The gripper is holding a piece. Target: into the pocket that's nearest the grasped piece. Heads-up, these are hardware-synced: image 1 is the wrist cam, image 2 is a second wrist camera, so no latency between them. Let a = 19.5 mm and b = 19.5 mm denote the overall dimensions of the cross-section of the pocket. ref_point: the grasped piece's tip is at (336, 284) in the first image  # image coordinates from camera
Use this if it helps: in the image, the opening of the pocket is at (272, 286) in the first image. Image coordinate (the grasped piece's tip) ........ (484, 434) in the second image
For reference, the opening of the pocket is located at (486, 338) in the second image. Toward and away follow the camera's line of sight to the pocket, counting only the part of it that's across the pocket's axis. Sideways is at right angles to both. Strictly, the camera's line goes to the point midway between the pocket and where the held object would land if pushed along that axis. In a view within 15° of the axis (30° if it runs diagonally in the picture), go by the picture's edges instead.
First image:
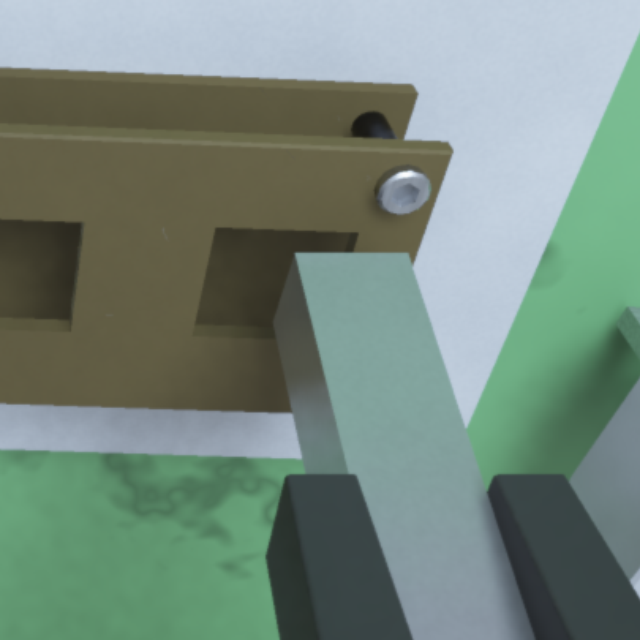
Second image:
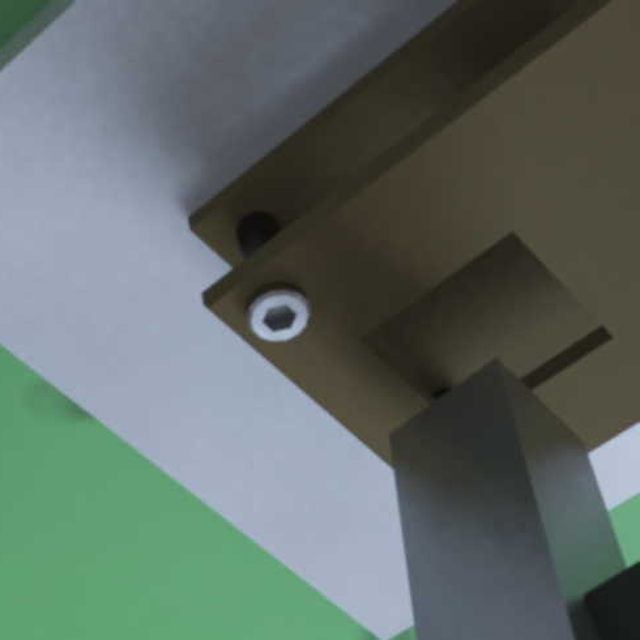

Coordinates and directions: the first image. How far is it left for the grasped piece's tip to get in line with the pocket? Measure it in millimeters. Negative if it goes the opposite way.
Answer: 8
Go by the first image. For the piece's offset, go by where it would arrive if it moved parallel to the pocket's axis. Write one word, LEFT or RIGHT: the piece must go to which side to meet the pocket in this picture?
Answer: LEFT
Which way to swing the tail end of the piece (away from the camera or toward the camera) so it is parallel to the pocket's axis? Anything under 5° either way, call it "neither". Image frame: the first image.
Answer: toward
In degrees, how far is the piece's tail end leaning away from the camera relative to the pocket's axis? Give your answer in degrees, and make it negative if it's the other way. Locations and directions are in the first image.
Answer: 11
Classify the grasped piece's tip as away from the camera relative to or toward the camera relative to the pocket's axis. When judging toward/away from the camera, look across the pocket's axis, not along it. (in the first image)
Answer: toward
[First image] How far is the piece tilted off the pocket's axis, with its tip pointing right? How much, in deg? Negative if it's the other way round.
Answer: 5
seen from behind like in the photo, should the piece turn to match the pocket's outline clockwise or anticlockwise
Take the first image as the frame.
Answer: clockwise
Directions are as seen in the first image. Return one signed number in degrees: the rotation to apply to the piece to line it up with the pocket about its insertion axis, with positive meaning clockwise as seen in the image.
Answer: 3
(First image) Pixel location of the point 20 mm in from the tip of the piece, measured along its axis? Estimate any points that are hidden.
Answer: (371, 412)
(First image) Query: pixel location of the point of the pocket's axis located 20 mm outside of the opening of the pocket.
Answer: (305, 386)
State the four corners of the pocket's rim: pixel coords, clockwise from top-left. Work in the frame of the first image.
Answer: (215, 227), (359, 232), (325, 341), (192, 336)
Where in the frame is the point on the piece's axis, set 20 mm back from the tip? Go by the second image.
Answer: (511, 547)
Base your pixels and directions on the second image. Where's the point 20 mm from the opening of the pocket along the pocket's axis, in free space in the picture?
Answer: (540, 462)
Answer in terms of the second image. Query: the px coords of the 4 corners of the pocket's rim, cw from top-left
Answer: (359, 339), (512, 231), (614, 337), (463, 434)
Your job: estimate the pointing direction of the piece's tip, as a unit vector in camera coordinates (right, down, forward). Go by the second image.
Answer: [0.15, -0.49, 0.86]
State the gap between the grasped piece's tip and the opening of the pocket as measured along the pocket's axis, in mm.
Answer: 6
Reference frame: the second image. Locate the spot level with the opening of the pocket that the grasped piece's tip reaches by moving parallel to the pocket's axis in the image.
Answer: (469, 397)
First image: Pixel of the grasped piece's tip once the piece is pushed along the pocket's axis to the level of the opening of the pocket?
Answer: (325, 255)
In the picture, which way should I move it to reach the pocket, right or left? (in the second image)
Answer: right
